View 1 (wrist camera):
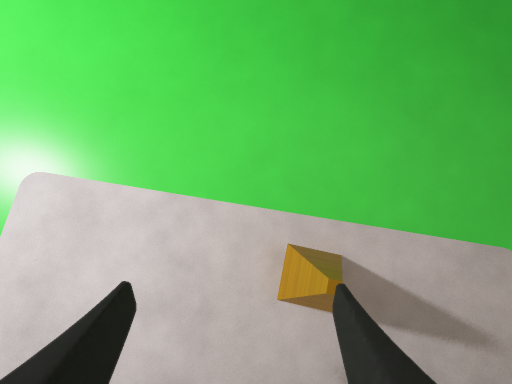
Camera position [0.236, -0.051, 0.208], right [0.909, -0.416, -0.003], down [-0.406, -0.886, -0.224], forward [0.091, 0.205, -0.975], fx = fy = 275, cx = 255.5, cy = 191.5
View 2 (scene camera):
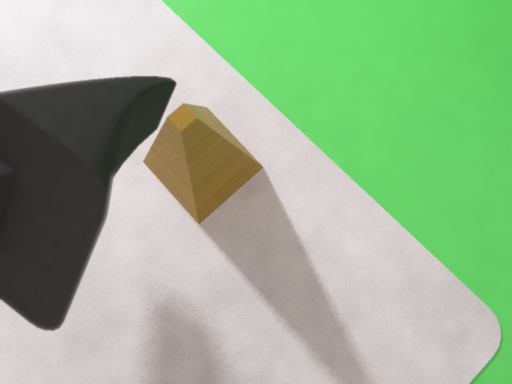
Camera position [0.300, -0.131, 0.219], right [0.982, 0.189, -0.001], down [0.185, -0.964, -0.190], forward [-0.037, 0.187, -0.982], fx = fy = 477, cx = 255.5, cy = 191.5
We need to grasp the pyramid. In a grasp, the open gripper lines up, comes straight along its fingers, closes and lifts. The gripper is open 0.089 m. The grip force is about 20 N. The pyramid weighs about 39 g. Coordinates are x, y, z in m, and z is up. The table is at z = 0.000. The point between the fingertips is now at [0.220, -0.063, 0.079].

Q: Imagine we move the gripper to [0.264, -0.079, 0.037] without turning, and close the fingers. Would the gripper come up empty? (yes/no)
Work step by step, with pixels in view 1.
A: Open fingertips: [244, 278] and [393, 279]
Their height above the table: 0.037 m
Way in: clear.
The fingers overlap it by 0.022 m from their tips.
Width at the pads: 0.024 m
Once gripped, the pads press on it about 20° from head-on.
Weight: about 39 g
Center of mass: [315, 279]
The pads can hold that.
Answer: no

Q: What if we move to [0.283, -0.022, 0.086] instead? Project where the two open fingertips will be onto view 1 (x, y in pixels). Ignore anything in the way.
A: [226, 153] and [416, 154]

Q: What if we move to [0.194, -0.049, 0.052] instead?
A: [102, 283] and [266, 285]

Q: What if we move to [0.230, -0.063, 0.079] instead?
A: [155, 284] and [354, 286]

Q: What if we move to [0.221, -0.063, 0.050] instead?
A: [158, 286] and [321, 288]
